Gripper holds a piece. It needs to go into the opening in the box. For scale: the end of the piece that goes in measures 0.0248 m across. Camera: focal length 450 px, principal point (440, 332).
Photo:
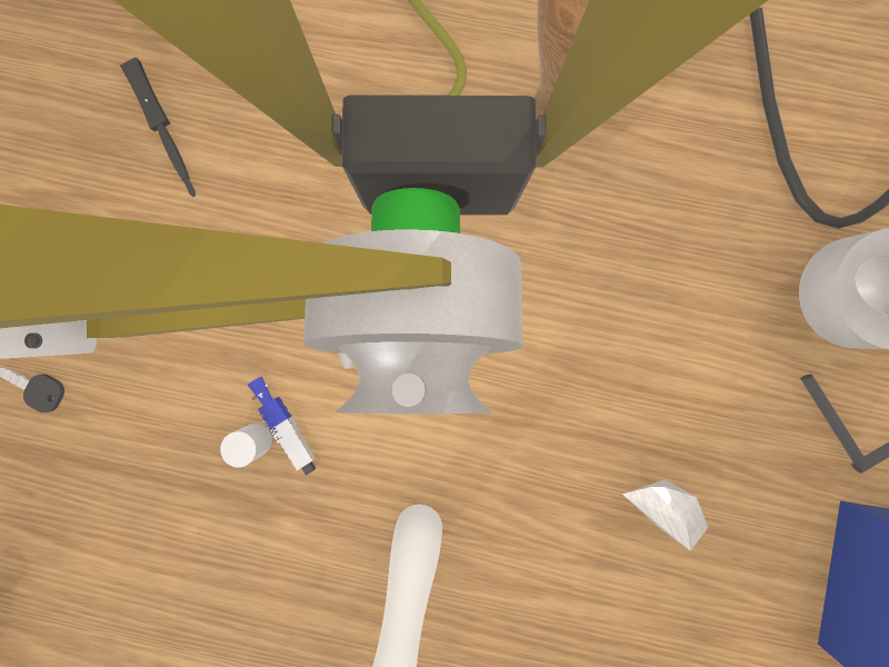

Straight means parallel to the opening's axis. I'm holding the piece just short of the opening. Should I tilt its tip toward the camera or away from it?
Toward the camera.

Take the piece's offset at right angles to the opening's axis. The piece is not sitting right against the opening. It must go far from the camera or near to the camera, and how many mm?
Far from the camera, by 3.9 mm.

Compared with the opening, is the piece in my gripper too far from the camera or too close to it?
It's too close to the camera.
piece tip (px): (416, 206)
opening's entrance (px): (427, 199)
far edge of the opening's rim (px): (426, 213)
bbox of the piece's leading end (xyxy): [374, 188, 457, 222]
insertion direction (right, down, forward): [0.00, -1.00, 0.04]
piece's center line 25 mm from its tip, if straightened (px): (415, 294)
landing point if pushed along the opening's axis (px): (416, 194)
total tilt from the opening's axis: 5 degrees
